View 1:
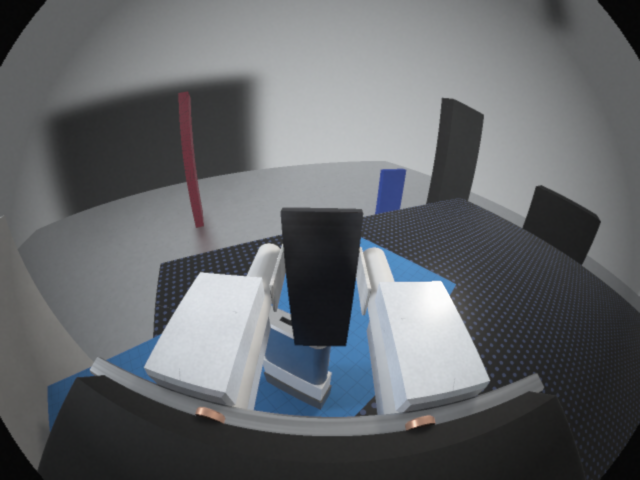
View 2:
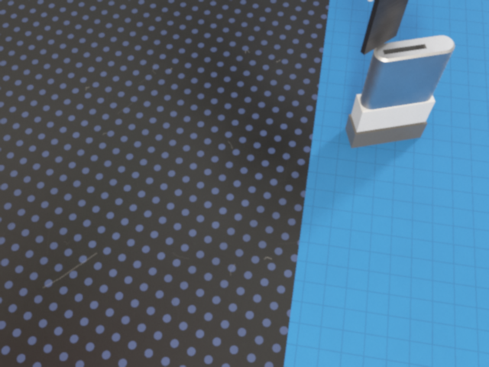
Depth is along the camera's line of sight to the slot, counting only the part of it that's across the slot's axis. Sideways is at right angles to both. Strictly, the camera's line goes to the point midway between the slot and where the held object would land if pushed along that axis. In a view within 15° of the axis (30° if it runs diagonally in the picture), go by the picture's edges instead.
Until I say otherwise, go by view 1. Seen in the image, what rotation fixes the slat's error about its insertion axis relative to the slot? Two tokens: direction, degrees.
clockwise 26
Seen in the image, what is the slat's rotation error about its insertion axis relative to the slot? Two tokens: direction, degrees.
anticlockwise 26
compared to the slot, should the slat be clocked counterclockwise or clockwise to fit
clockwise
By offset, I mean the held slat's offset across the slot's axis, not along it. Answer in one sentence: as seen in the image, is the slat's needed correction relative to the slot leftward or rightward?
Its needed correction is leftward.
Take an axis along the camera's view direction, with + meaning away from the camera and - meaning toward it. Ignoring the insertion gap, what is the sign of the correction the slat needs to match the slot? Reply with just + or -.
+
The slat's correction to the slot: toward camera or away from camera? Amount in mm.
Away from camera, 13.7 mm.
